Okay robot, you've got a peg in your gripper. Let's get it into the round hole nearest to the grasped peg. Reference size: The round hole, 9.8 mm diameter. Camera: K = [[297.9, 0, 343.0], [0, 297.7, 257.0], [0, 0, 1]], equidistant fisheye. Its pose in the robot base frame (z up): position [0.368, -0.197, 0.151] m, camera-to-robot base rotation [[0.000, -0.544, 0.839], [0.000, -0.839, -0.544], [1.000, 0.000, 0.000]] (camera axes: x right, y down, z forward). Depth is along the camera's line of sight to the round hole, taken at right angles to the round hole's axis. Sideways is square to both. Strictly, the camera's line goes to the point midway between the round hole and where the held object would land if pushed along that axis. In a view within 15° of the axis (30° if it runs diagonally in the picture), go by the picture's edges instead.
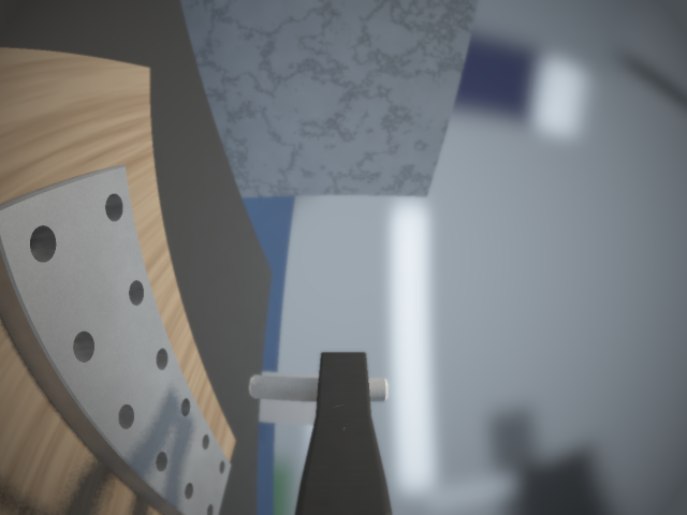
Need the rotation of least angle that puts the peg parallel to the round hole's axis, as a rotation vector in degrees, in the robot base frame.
[0, 0, 0]
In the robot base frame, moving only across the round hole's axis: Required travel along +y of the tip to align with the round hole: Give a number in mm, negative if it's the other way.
+3.3
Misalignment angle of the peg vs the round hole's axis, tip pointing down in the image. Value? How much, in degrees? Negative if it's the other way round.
0
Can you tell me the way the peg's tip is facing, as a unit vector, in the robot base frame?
[0.00, 0.00, -1.00]
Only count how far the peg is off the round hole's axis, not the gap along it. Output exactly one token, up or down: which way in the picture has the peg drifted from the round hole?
down
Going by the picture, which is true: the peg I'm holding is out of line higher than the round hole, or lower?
lower
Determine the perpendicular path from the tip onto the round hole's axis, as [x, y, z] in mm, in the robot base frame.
[5.7, 3.3, 0.0]
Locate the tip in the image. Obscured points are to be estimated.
(252, 386)
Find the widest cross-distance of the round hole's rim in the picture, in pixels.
22 px
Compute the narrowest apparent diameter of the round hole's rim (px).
12 px
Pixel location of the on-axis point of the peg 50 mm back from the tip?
(381, 389)
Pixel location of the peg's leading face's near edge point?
(249, 386)
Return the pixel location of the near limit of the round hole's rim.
(156, 357)
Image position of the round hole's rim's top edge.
(163, 348)
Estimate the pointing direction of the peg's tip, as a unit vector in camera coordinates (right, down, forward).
[-1.00, 0.00, 0.00]
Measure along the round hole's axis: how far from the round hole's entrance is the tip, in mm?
43.3 mm
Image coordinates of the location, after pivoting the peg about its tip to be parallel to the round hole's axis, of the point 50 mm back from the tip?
(381, 389)
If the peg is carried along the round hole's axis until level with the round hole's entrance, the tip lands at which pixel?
(160, 373)
